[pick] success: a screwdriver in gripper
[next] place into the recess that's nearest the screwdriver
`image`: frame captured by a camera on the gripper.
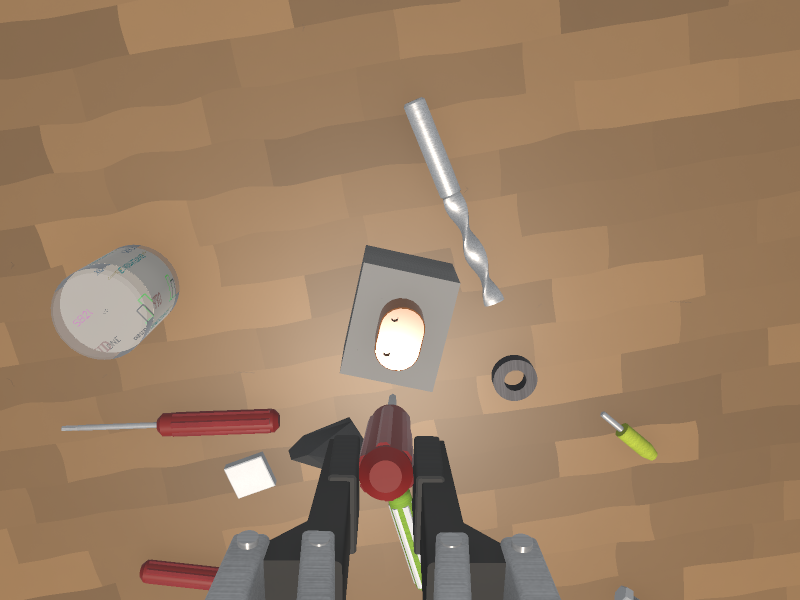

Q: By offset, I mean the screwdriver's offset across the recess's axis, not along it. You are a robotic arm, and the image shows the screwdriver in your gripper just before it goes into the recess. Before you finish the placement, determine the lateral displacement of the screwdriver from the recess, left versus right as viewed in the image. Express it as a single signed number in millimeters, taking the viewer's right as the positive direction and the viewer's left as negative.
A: +2.5 mm

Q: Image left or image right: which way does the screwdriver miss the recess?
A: Image right

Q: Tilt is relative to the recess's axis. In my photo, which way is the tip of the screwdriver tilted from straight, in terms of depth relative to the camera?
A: Away from the camera

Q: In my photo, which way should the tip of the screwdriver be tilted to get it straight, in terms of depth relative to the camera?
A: Toward the camera
